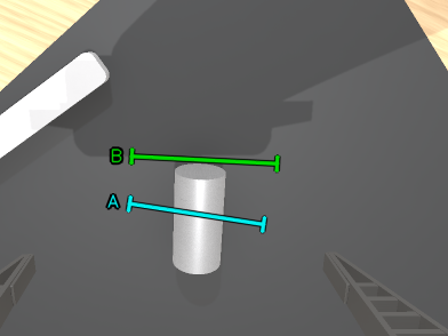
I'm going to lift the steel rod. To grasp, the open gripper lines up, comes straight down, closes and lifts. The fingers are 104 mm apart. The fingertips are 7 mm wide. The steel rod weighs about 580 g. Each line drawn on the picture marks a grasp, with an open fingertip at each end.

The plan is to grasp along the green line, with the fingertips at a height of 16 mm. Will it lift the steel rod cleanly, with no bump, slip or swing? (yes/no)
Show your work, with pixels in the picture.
Open fingertips: (131, 156) and (277, 163)
Way in: clear.
Between the pads: nothing. They close 4 mm to the side of it.
Answer: no
